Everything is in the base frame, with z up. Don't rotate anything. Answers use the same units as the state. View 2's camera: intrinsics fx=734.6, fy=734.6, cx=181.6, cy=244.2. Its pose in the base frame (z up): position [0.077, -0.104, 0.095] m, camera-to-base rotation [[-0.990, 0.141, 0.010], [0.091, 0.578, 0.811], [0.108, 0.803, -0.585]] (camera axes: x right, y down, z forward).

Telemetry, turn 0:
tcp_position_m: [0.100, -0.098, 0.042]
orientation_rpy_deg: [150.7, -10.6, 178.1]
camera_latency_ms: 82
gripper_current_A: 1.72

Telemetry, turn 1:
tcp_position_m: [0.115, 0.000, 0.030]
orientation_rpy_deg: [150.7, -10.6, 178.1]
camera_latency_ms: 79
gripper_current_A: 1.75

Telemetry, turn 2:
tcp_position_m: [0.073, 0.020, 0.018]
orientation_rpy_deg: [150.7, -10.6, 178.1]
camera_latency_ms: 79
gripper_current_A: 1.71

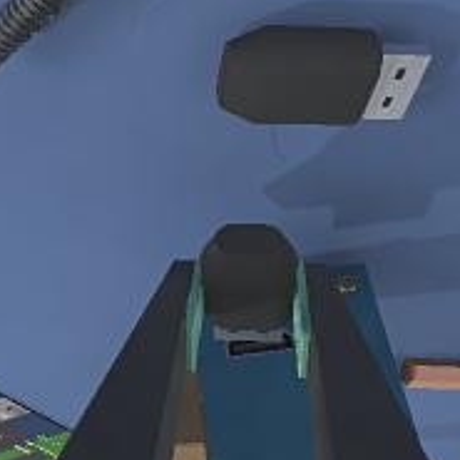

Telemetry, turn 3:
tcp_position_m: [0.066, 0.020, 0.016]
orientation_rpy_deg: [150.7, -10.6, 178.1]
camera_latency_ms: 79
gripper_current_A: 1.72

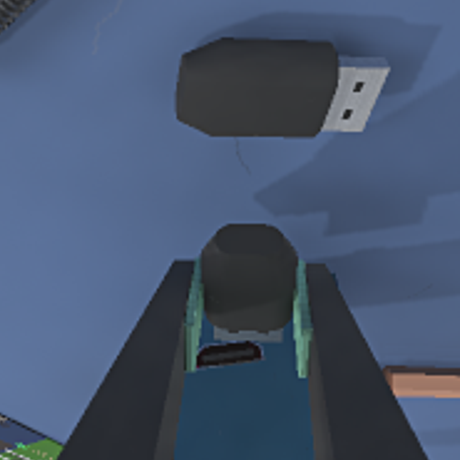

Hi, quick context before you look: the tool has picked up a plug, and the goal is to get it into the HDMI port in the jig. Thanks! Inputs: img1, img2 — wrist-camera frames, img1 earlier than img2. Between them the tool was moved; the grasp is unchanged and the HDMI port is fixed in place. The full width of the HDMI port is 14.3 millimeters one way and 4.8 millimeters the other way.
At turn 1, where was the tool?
[0.115, 0.000, 0.030]

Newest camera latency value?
79 ms
